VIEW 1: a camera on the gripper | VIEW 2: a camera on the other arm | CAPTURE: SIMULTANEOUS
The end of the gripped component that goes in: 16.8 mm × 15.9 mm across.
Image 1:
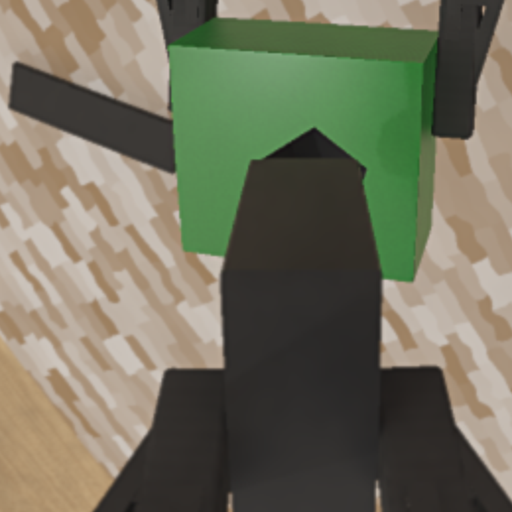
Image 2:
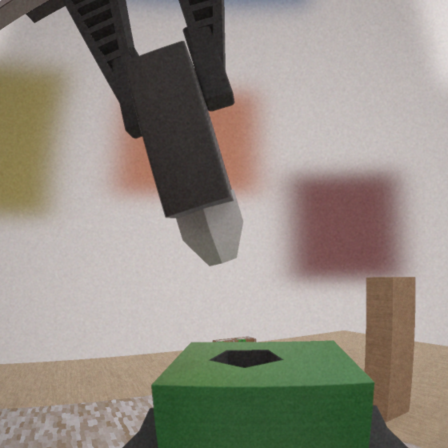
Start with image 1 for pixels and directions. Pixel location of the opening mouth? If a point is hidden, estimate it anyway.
[314, 179]
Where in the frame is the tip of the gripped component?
[305, 249]
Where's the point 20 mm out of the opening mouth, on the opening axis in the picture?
[282, 226]
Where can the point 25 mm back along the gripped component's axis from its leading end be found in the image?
[304, 316]
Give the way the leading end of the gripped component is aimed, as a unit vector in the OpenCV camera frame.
[0.00, -0.18, 0.98]
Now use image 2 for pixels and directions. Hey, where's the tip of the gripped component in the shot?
[223, 261]
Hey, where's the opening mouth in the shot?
[246, 357]
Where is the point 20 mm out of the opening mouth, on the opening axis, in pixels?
[245, 284]
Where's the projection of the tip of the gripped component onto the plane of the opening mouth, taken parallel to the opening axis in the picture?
[225, 357]
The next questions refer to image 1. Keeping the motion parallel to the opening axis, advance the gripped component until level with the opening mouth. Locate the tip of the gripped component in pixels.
[344, 183]
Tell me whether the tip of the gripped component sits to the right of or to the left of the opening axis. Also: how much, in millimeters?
6 mm right
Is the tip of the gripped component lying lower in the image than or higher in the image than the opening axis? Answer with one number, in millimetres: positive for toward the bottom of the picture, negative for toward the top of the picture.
0
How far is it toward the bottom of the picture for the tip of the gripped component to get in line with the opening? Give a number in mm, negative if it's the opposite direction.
0
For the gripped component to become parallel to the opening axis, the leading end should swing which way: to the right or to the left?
right
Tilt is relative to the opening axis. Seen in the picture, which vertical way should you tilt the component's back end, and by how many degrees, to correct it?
Down, 8.0°
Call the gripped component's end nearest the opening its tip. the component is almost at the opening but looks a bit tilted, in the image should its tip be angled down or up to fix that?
its tip should be angled up.
